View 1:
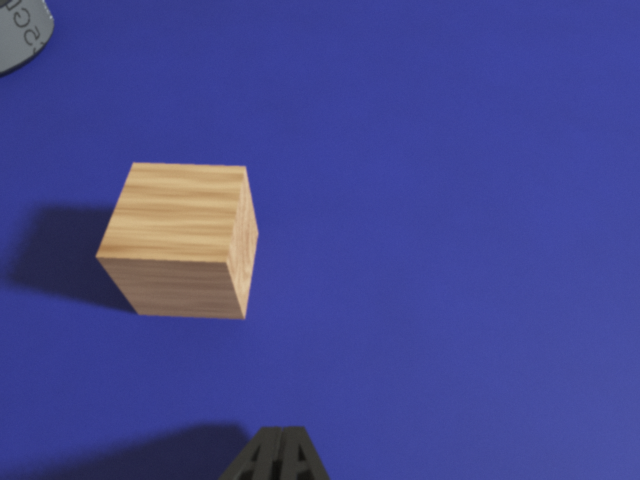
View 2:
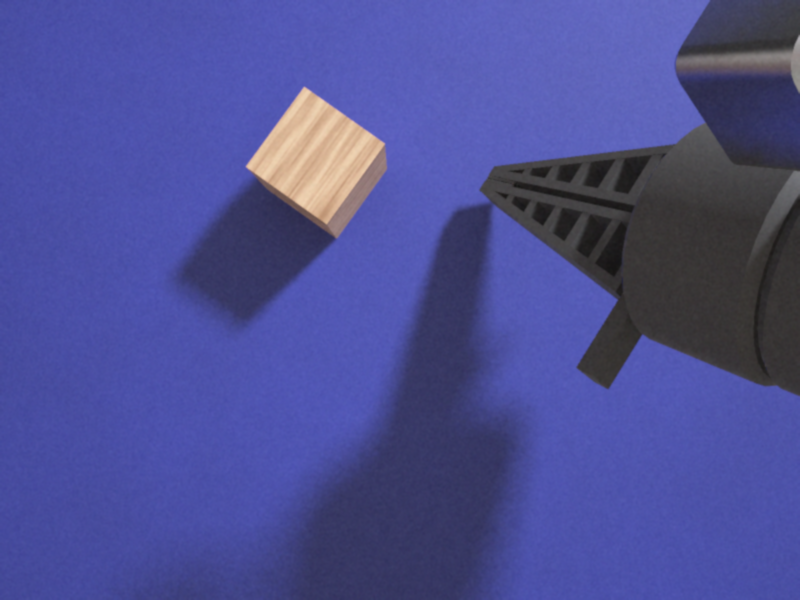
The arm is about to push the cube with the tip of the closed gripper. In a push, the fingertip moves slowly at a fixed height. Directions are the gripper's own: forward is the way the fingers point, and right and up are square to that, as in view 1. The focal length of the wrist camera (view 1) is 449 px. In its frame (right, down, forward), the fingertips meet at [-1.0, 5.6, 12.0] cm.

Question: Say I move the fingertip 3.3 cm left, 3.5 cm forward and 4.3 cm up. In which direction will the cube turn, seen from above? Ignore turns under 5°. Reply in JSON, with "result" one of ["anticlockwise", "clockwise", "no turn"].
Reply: {"result": "no turn"}

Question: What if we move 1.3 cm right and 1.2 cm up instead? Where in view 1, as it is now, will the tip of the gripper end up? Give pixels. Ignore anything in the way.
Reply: [333, 403]

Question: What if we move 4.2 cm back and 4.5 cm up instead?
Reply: [260, 319]

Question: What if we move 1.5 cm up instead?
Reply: [282, 394]
